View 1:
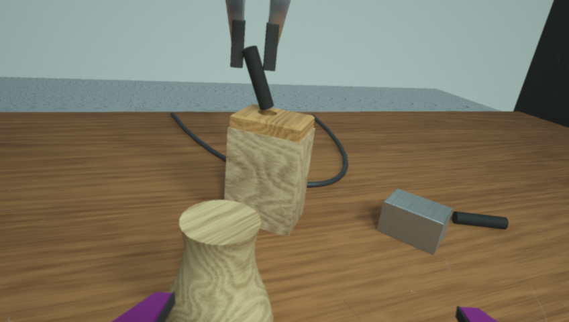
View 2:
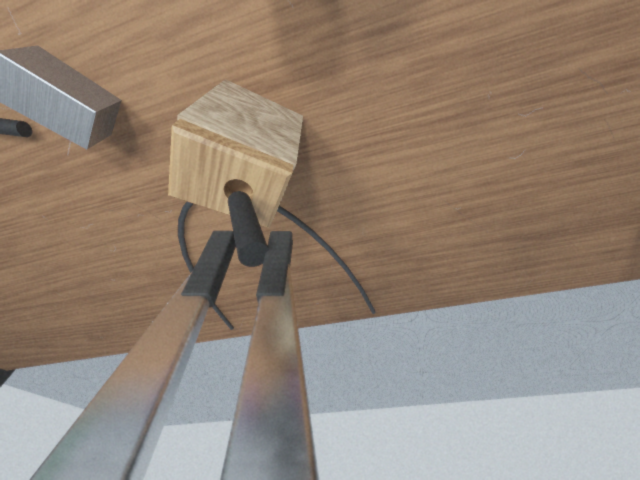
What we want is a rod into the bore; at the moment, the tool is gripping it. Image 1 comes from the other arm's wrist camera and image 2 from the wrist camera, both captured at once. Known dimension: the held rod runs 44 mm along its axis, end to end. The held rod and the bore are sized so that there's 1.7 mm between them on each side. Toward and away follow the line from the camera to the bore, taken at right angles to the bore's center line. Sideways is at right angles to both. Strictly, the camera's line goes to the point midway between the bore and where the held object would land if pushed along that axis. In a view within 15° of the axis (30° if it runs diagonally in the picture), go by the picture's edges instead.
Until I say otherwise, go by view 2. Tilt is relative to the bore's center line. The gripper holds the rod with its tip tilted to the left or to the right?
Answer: The tip is tilted to the left.

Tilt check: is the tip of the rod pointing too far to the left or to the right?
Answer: left

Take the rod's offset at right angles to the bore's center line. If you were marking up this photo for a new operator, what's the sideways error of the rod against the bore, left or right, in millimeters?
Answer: Right, 2.0 mm

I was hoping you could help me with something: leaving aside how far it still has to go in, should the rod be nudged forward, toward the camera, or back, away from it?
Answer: forward

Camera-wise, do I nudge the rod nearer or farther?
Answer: nearer

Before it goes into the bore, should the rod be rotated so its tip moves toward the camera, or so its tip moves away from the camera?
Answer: It should be rotated so its tip moves toward the camera.
